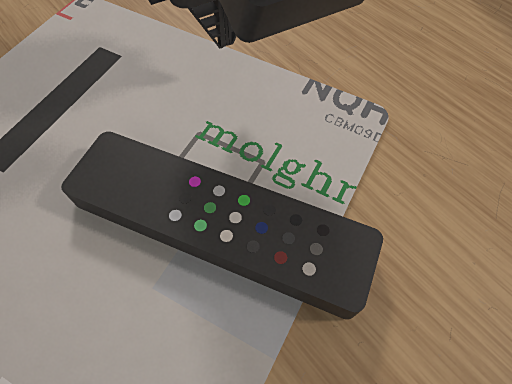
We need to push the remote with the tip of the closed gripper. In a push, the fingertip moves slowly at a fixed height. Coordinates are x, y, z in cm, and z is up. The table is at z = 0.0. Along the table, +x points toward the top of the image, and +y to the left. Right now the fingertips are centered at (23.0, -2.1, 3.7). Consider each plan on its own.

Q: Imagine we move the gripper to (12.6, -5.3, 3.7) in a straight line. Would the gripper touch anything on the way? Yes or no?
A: No

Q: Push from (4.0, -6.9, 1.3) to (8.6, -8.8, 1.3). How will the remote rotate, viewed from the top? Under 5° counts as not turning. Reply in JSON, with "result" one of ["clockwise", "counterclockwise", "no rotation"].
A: {"result": "counterclockwise"}

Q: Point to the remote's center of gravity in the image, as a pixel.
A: (217, 217)

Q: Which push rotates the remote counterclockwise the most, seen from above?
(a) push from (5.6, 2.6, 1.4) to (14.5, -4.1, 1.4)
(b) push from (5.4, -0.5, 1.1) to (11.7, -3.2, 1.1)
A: (b)

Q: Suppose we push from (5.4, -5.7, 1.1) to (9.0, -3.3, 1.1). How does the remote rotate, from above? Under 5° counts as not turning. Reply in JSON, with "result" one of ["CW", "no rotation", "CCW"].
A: {"result": "CCW"}

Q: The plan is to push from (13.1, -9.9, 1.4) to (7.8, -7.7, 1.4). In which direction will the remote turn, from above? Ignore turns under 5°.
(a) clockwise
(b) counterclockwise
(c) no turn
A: a

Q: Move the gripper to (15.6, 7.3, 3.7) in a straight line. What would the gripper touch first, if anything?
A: Nothing

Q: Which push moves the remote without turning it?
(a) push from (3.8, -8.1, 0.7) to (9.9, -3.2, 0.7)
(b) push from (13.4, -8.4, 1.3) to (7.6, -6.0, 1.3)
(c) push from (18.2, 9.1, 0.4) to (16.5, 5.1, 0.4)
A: (c)

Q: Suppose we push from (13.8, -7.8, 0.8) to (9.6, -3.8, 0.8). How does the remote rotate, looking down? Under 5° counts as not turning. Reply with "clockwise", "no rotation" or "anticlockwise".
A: clockwise
